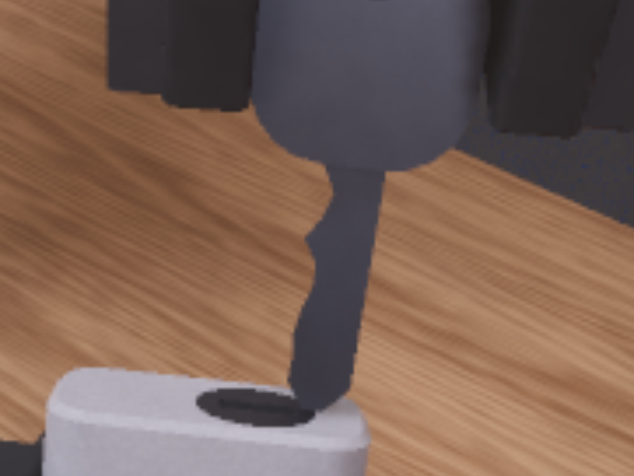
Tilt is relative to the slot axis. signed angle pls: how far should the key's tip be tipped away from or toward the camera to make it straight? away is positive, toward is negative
+6°

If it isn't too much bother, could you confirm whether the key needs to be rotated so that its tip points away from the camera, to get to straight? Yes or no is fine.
Yes

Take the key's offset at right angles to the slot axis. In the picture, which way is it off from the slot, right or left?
right

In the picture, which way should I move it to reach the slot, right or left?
left

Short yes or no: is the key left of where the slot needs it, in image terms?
No
